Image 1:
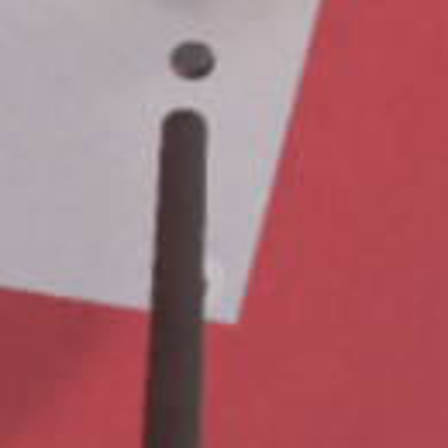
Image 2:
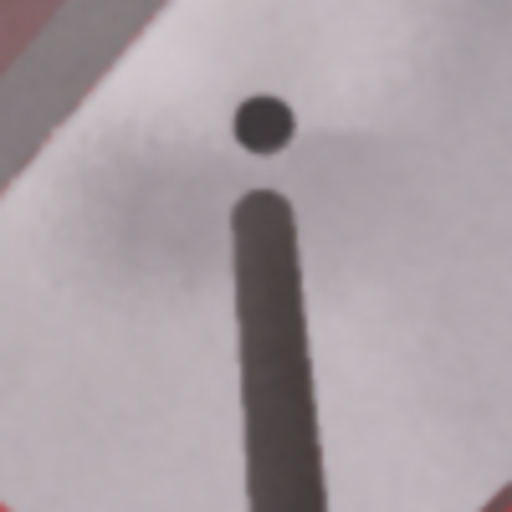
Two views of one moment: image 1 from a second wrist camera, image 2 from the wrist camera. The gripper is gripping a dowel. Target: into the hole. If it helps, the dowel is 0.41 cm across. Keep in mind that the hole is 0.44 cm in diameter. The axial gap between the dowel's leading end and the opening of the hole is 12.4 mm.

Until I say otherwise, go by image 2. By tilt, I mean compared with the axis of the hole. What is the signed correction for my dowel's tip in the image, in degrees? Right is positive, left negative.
3°

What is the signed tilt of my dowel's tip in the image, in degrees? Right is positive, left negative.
-3°

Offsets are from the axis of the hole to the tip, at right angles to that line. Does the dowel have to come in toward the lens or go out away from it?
in

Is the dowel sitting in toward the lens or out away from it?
out

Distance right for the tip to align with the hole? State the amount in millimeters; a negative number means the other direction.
0
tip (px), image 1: [184, 126]
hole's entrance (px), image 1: [192, 60]
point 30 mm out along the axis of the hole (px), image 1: [199, 279]
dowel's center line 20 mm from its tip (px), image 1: [177, 289]
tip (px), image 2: [262, 217]
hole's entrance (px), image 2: [264, 125]
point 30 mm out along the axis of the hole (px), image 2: [257, 301]
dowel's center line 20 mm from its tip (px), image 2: [273, 346]
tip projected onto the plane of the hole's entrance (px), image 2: [264, 149]
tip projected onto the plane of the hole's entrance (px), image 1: [182, 46]
